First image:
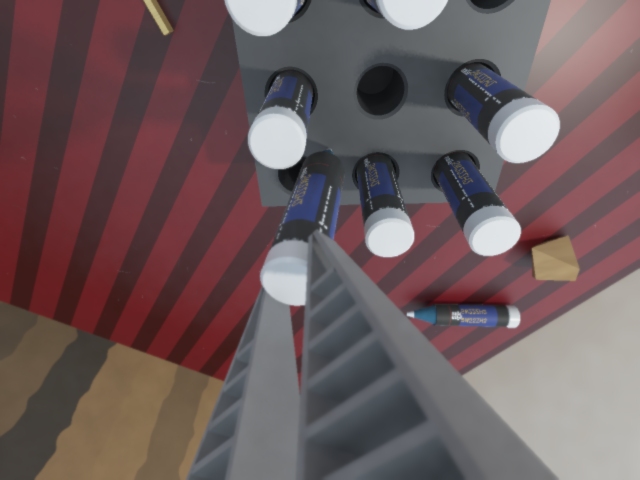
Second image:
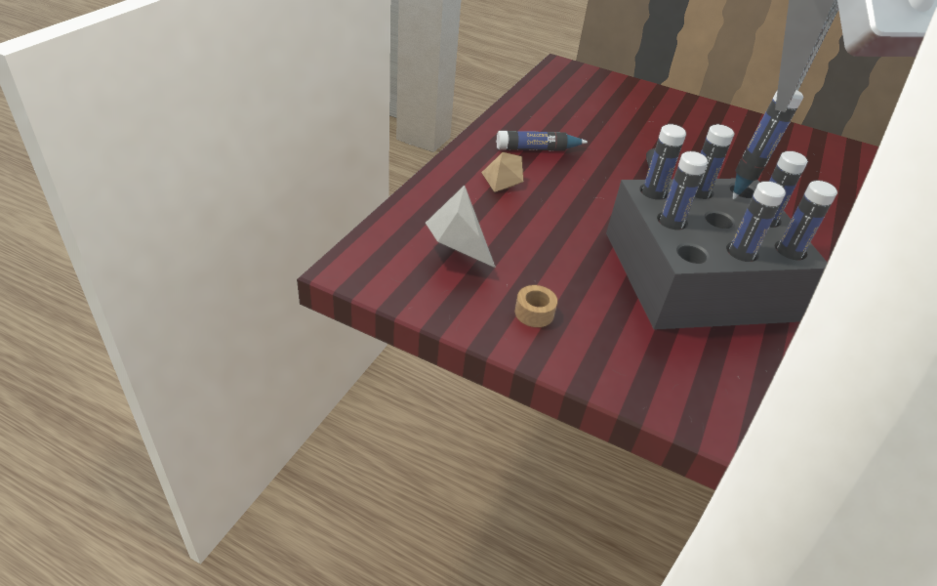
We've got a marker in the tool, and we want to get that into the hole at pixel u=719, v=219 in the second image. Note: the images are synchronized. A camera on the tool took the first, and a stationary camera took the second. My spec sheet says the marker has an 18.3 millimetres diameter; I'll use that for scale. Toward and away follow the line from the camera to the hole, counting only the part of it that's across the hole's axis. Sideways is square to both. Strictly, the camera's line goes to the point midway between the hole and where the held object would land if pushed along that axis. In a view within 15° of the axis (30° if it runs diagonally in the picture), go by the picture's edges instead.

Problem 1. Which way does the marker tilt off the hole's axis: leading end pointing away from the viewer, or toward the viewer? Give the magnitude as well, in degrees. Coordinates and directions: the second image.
toward, 4°
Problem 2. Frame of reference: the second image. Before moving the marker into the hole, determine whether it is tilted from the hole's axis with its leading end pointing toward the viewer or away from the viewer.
toward
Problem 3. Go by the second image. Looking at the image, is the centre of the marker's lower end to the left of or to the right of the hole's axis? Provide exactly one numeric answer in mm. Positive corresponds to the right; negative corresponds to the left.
3.5
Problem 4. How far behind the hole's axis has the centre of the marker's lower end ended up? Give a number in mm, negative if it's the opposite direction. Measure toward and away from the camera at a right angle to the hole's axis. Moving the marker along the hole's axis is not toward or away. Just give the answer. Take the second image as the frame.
33.3
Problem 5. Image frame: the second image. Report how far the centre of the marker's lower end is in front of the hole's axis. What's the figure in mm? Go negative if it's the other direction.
-33.3
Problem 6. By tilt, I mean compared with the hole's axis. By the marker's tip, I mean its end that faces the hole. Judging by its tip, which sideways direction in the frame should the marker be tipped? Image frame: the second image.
Right
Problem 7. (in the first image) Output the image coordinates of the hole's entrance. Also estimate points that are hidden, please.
(380, 92)
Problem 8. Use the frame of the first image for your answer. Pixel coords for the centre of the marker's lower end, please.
(329, 149)
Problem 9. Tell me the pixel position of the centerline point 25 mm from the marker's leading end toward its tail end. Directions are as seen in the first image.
(322, 174)
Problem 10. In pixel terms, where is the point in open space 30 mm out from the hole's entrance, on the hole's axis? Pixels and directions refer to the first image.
(389, 114)
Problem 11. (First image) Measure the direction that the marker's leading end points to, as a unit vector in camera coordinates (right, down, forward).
[0.14, -0.61, 0.78]
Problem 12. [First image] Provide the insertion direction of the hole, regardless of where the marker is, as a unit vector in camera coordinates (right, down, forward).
[0.03, -0.61, 0.79]
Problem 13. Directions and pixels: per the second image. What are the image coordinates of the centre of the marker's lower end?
(733, 198)
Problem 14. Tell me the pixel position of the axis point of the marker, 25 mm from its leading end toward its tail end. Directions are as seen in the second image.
(748, 171)
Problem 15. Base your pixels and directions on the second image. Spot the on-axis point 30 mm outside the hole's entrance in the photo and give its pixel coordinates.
(733, 186)
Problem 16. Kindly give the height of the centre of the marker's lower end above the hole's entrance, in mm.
1.7 mm
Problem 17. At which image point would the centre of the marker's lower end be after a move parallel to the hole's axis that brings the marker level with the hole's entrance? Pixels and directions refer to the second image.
(732, 200)
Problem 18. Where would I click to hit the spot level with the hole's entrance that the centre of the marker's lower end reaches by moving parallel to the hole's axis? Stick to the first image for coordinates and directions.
(329, 148)
